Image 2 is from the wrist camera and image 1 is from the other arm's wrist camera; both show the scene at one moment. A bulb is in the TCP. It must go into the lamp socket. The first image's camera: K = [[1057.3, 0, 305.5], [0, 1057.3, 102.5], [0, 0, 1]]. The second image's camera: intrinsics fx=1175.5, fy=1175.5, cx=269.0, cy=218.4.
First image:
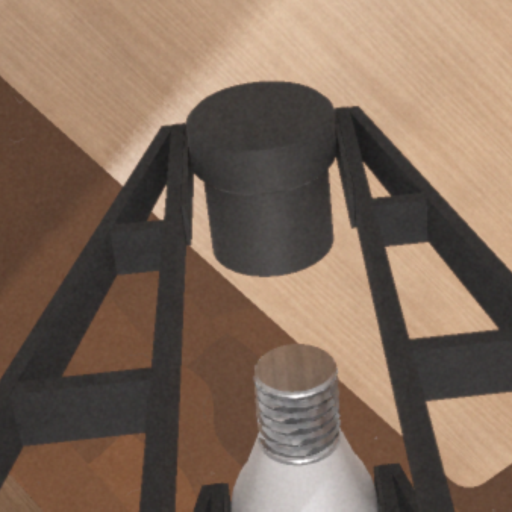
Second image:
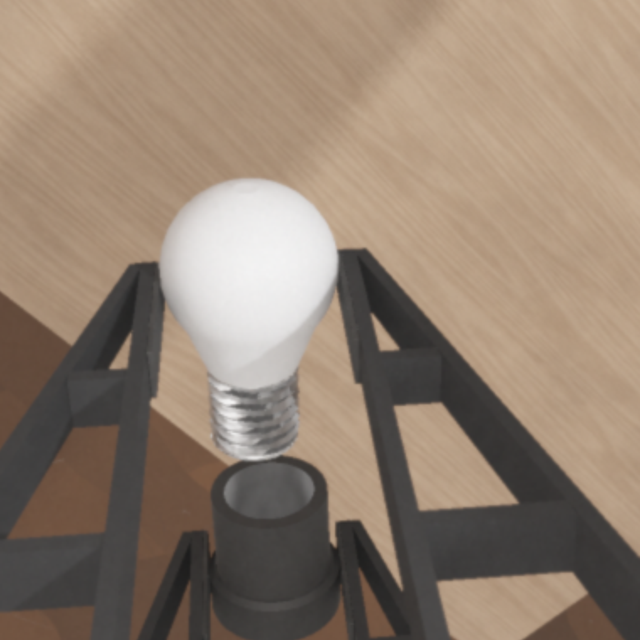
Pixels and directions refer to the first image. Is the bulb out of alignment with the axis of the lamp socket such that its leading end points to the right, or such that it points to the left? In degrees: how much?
2 degrees right
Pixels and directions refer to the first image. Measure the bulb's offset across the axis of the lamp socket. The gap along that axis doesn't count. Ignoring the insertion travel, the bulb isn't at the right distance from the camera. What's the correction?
Move it farther from the camera.
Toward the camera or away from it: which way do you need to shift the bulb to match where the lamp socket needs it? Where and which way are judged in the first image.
Away
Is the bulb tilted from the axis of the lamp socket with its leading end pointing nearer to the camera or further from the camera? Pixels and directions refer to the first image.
further
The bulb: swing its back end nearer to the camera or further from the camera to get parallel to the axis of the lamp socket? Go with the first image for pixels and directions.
further
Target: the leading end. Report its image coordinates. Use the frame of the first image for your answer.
[295, 367]
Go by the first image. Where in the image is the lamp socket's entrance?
[273, 241]
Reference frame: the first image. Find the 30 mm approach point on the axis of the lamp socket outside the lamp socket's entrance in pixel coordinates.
[288, 385]
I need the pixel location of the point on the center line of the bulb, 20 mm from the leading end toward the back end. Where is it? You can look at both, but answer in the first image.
[301, 464]
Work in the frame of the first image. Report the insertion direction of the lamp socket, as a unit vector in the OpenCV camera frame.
[-0.07, -0.90, -0.43]
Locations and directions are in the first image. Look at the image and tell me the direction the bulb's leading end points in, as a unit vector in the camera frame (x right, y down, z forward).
[-0.05, -0.92, -0.38]
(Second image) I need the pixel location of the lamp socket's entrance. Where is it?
[269, 489]
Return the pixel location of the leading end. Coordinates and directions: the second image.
[255, 434]
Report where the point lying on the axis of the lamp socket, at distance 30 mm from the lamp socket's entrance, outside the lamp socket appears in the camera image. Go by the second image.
[258, 335]
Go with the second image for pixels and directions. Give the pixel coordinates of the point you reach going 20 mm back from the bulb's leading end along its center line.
[251, 325]
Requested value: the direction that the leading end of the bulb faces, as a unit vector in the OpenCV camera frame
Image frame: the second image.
[0.02, 0.89, 0.46]
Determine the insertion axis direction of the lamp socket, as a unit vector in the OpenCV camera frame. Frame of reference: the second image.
[0.05, 0.91, 0.42]
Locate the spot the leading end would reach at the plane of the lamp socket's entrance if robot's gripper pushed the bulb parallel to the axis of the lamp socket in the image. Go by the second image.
[261, 528]
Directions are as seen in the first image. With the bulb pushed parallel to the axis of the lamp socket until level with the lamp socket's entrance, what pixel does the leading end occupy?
[286, 274]
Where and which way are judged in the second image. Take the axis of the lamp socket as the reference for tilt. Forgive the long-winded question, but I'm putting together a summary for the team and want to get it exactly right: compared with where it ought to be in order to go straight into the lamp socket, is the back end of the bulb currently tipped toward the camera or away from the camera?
Toward
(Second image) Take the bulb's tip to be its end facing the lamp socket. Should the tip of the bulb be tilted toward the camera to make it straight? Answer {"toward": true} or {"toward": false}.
{"toward": true}
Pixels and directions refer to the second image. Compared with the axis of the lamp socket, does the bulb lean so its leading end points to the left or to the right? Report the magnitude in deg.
2 degrees left
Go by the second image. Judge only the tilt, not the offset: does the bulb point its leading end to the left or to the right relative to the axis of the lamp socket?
left
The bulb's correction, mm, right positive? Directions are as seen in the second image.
1.6 mm
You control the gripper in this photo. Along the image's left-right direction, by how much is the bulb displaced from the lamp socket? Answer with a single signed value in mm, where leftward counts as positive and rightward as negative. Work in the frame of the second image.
+1.6 mm
